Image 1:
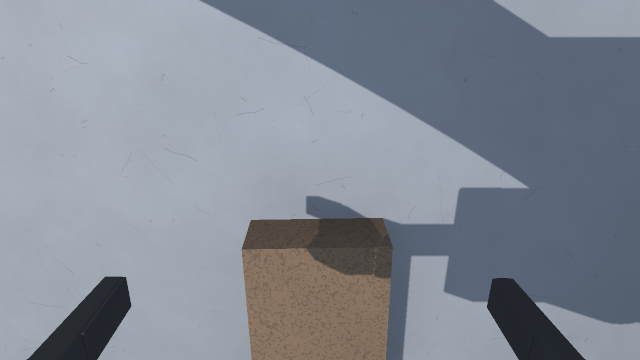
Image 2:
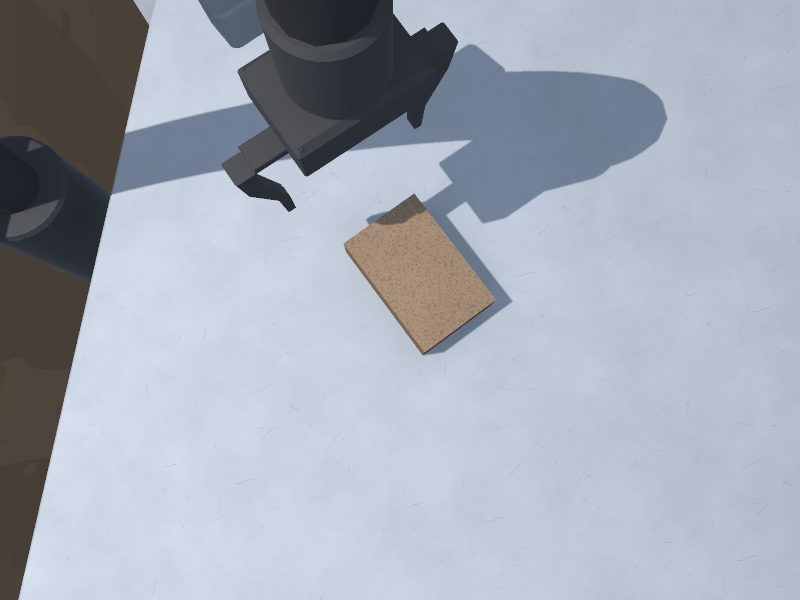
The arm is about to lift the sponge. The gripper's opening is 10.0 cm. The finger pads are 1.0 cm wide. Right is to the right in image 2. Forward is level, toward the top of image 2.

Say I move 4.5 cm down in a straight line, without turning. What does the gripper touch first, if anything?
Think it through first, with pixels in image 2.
Path of the gripper's tip: (352, 162) to (355, 184)
Height above the table: 9.8 cm to 5.3 cm
Nothing is in the way.
Answer: Nothing
